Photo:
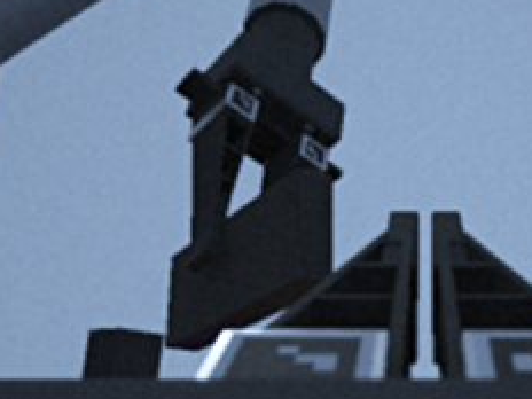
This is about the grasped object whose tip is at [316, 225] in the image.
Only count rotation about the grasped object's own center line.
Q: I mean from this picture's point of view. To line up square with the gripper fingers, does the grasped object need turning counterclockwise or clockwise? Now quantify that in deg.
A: 18 degrees clockwise
